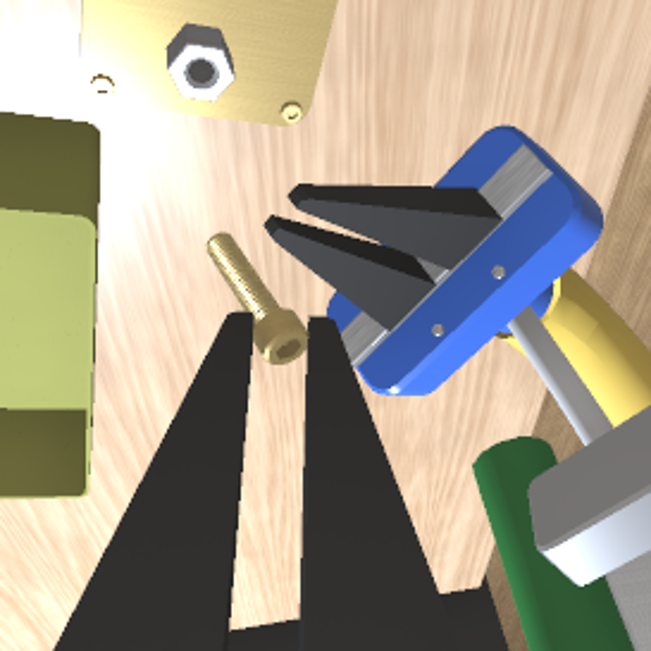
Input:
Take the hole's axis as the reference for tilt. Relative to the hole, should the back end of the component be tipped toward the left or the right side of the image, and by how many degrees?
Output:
Toward the left side, 20 degrees
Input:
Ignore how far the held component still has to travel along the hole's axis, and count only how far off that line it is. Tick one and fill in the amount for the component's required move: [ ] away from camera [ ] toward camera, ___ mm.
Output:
Away from camera, 2 mm
